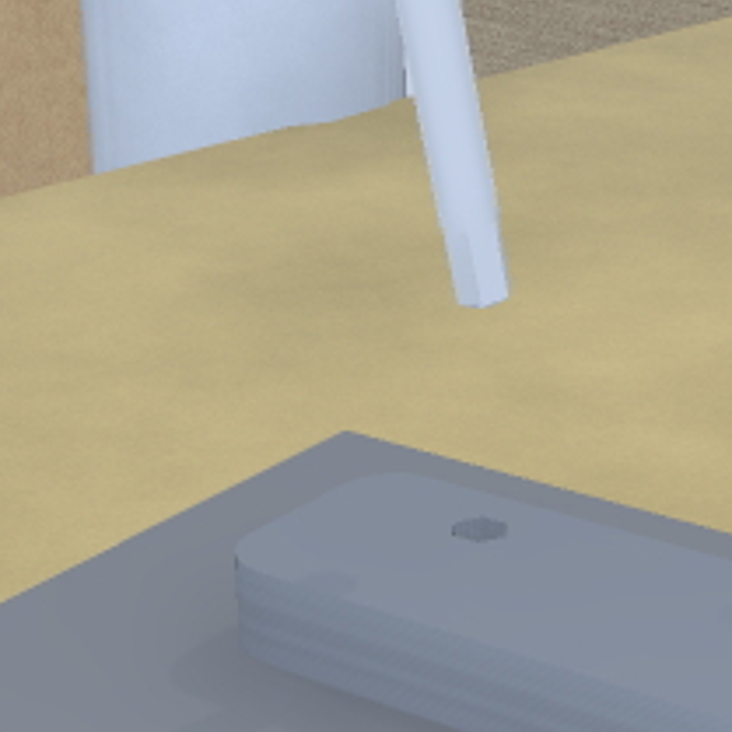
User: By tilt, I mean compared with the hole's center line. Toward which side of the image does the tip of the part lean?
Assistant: Right
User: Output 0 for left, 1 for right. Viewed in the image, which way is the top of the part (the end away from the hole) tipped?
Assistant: 0
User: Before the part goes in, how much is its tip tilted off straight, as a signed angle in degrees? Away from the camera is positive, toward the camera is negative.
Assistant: +8.6°
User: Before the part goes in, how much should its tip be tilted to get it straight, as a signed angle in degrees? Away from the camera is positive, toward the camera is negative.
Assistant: -8.6°
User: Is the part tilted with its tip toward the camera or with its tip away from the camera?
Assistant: It's tilted 8.6° with its tip away from the camera.
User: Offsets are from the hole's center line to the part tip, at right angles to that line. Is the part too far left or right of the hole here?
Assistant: right
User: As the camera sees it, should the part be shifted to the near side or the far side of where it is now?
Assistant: the near side
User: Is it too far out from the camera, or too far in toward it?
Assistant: Too far out from the camera, 4.2 mm.
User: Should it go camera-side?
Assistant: Yes.
